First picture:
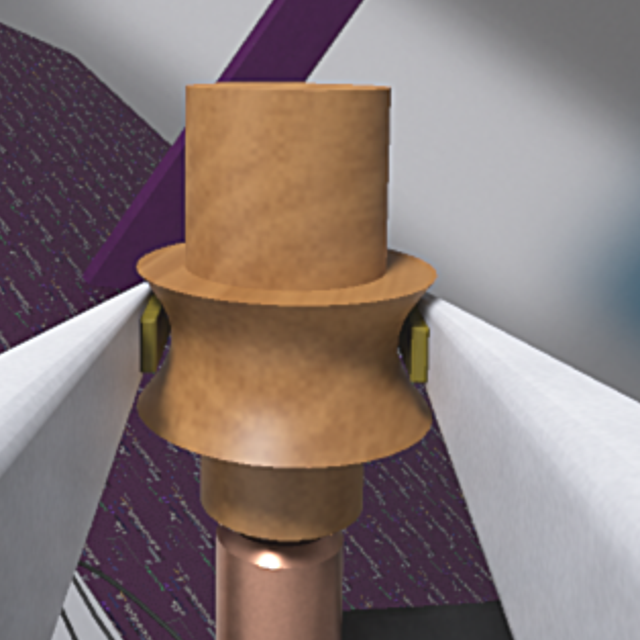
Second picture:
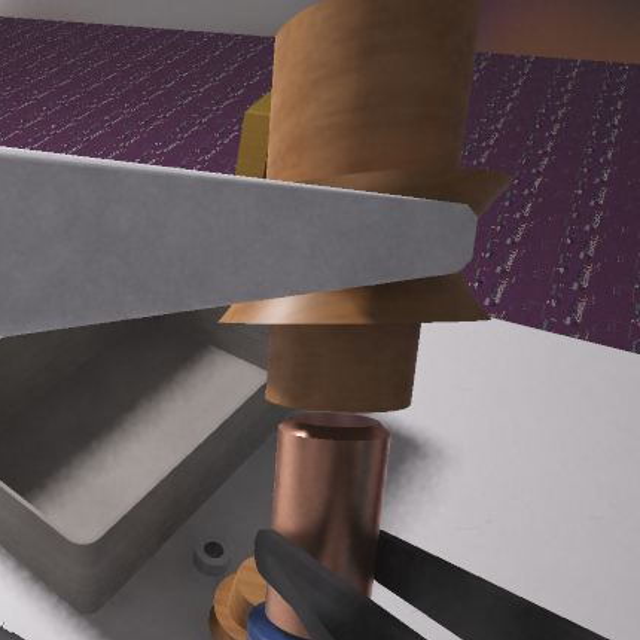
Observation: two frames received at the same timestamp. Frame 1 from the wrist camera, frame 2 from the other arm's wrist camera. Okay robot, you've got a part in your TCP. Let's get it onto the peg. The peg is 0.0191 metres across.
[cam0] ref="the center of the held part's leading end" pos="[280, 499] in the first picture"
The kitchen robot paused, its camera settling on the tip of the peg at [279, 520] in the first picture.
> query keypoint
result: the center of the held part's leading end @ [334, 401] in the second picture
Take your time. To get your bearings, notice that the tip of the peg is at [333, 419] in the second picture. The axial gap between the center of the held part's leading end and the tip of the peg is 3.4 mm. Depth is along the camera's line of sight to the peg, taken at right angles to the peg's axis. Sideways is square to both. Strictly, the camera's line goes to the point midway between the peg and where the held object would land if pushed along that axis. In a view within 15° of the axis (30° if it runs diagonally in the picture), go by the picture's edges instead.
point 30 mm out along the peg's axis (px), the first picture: [282, 325]
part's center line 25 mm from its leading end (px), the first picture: [283, 336]
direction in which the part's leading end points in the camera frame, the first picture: [-0.01, 0.99, 0.10]
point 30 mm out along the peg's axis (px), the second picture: [349, 252]
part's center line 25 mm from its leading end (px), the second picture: [348, 262]
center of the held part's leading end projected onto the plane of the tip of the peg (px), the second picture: [332, 419]
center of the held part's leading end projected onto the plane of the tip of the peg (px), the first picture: [280, 520]
